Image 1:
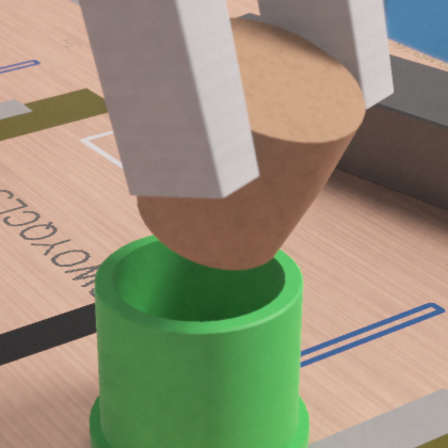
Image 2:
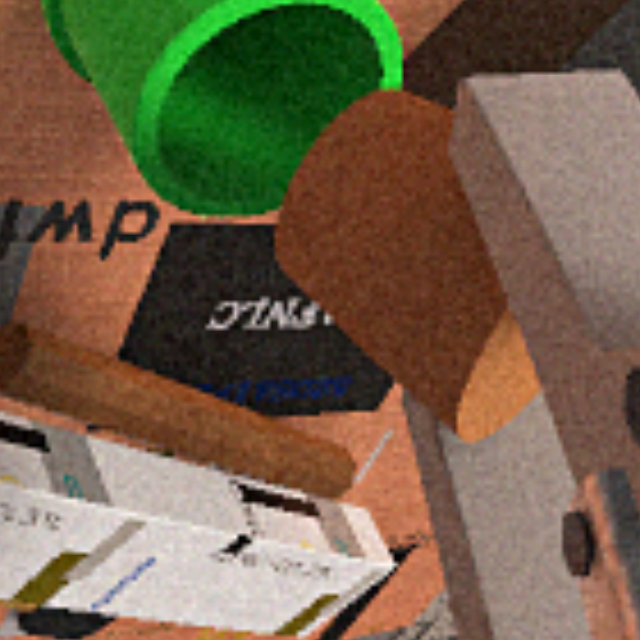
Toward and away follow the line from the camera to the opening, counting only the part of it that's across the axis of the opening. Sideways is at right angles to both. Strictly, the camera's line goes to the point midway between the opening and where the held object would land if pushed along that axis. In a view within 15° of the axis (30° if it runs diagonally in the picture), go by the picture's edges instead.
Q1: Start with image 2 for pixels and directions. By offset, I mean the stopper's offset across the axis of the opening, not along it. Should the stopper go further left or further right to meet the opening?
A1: left
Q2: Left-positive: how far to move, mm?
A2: 2 mm
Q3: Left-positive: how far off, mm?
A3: -2 mm
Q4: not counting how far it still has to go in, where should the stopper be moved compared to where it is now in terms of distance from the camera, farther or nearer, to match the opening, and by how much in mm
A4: nearer, 4 mm
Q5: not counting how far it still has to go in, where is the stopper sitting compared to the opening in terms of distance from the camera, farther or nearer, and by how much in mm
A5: farther, 4 mm
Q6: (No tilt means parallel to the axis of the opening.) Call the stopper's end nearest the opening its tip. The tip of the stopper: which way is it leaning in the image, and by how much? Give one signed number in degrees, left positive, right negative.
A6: 20°
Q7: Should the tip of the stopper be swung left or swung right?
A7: It should be swung right.
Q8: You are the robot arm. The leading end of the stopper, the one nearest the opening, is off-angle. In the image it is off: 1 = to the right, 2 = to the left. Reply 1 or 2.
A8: 2
